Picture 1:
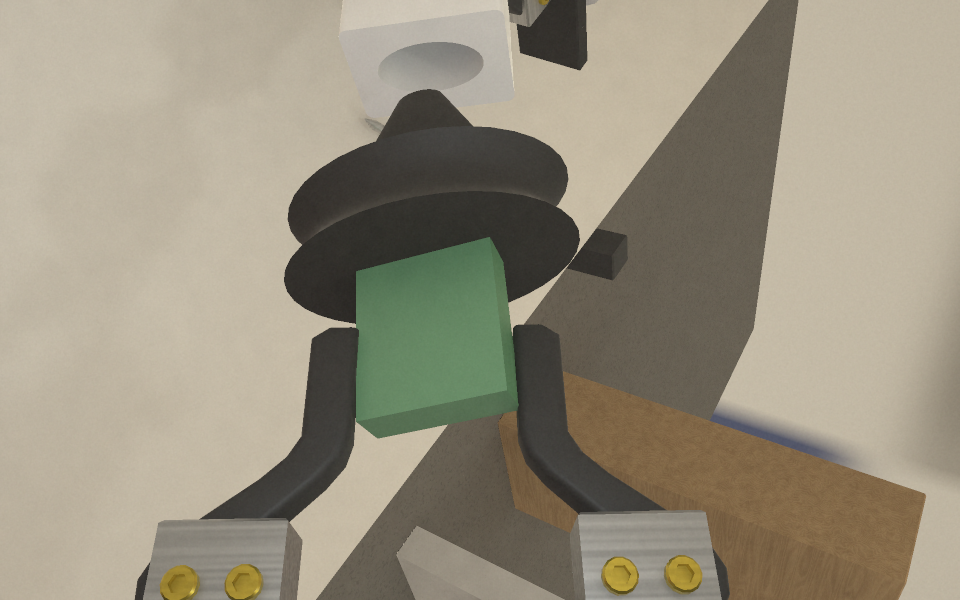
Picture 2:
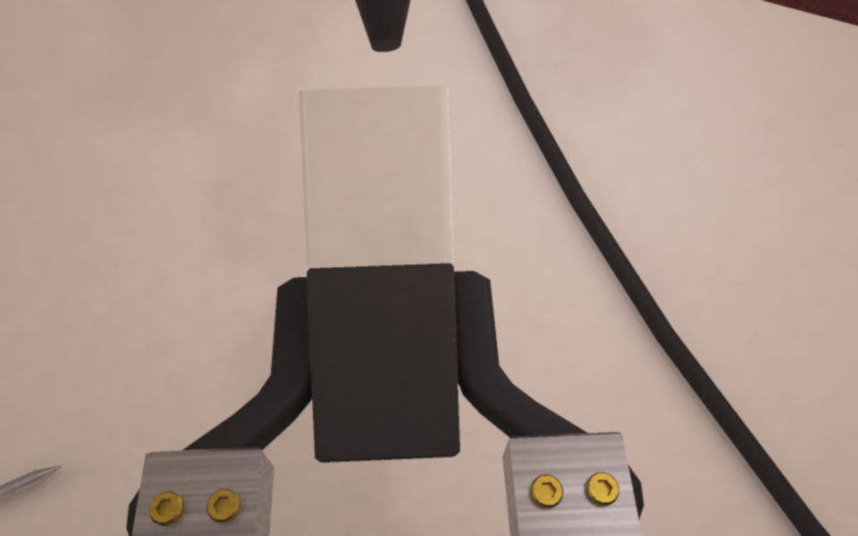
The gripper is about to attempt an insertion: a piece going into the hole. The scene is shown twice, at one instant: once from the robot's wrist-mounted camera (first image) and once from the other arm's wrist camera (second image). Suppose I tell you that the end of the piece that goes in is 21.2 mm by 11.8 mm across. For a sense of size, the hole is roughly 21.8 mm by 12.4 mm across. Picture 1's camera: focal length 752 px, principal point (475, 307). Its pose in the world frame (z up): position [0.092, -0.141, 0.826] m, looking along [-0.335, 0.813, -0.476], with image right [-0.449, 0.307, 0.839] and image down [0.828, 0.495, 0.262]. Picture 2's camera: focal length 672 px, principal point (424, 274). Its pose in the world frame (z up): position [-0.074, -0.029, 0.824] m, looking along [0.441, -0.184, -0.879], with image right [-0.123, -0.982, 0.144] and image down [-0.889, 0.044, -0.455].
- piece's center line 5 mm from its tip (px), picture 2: (384, 17)
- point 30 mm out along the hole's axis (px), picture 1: (428, 180)

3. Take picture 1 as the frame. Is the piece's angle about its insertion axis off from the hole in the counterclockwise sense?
Yes.

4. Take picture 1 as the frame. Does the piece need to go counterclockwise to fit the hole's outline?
No
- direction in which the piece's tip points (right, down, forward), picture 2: [0.05, 0.99, 0.11]

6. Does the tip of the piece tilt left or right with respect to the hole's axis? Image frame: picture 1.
left

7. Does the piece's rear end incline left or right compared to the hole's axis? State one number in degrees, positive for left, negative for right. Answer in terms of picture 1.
-3
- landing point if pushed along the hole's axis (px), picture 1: (421, 61)
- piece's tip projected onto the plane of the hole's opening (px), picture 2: (388, 110)
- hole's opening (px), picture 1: (430, 67)
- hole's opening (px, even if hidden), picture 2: (377, 109)

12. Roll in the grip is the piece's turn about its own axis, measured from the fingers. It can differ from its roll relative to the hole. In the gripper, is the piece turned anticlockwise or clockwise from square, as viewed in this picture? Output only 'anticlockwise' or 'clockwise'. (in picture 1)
anticlockwise

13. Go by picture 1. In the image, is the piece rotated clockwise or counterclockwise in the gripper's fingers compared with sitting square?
counterclockwise
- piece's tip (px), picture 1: (420, 100)

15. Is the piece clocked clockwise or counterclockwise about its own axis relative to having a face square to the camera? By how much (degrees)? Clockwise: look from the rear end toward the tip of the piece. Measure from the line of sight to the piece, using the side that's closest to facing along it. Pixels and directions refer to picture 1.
counterclockwise, 19°

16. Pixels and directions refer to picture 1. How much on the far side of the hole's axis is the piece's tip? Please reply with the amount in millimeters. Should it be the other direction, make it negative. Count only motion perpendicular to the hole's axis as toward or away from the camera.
-1.5

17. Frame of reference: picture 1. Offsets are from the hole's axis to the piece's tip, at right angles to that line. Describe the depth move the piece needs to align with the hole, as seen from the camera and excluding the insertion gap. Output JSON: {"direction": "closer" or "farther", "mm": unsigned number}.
{"direction": "farther", "mm": 1.5}
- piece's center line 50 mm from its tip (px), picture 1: (433, 324)
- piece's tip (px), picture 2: (386, 46)

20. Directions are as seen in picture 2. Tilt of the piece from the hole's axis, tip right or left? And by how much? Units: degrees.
right, 1°

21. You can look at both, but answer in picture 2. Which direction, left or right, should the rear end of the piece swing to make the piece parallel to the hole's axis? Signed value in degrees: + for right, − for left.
1
